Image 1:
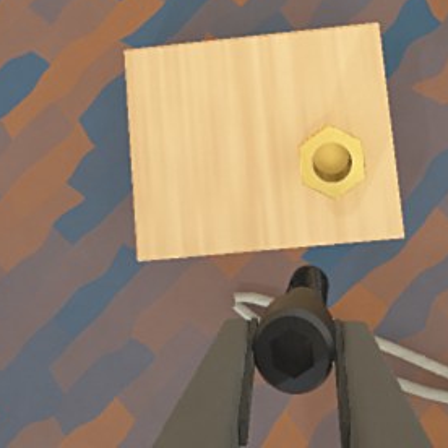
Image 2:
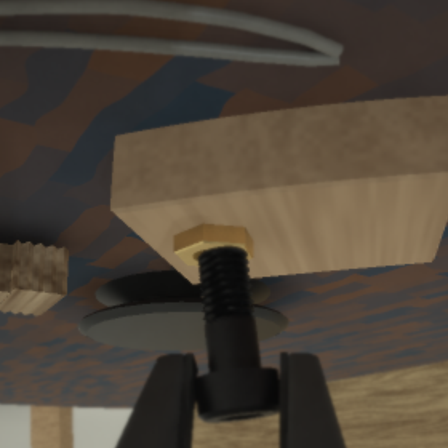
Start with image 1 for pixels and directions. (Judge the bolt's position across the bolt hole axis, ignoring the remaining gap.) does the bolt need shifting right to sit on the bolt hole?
yes
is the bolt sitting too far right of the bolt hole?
no
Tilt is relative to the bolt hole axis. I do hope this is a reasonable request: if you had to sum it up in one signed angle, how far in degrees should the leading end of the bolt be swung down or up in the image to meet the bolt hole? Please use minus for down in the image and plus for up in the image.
-2°
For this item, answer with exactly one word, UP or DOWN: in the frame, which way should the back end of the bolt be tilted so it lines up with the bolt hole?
UP
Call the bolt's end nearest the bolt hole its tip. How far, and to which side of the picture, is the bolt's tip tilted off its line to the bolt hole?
5° to the right
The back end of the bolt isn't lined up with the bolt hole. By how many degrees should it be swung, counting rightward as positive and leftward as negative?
+5°
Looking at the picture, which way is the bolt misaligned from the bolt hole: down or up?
Down
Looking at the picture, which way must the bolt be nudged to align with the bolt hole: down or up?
Up
